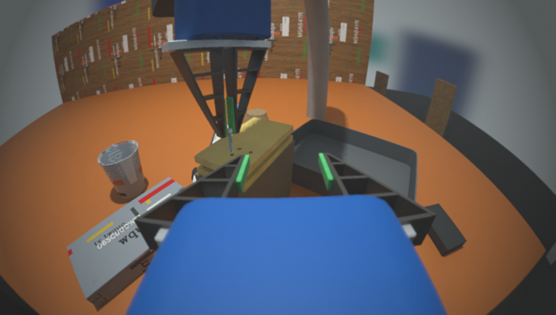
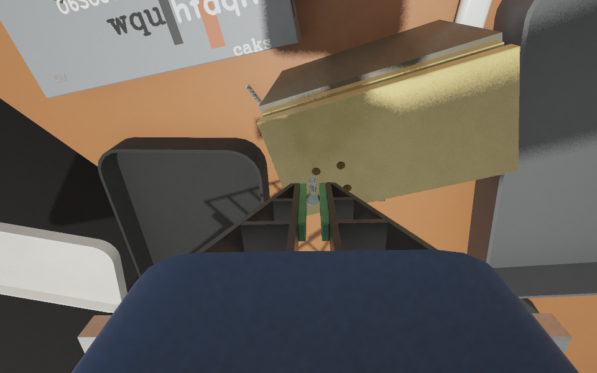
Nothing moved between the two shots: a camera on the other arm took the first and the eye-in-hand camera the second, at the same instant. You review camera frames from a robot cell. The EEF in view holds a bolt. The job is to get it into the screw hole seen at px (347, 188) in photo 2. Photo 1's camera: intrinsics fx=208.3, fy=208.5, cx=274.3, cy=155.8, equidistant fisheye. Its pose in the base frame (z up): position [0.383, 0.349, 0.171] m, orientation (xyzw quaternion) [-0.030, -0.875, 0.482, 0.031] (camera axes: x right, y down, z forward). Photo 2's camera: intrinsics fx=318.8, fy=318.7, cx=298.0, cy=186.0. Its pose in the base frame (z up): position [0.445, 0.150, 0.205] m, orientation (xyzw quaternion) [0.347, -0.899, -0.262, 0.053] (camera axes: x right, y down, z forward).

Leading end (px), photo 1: (231, 152)
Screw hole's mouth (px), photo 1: (251, 152)
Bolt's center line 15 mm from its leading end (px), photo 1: (229, 134)
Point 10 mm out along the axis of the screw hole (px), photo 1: (250, 141)
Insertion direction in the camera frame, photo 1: [-0.03, 0.85, 0.53]
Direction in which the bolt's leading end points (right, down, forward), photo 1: [0.00, 0.90, 0.44]
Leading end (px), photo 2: (312, 179)
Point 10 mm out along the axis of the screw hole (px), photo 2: (348, 200)
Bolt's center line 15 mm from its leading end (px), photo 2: (312, 194)
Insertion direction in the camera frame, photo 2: [0.09, -0.51, 0.86]
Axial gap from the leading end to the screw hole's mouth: 3.8 mm
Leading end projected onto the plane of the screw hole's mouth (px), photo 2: (312, 175)
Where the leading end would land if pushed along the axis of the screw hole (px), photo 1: (231, 156)
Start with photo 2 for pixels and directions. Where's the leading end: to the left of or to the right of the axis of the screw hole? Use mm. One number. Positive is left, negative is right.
+15.2
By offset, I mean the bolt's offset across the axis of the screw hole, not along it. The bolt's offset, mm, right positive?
-15.2 mm
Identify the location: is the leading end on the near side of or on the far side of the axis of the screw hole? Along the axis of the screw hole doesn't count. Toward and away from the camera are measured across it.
Near side
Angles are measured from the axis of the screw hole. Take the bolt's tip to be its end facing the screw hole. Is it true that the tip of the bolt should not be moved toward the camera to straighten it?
No
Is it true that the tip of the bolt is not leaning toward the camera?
Yes
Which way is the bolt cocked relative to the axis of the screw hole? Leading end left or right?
Left
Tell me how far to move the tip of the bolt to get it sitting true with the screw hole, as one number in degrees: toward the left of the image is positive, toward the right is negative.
-3.4°
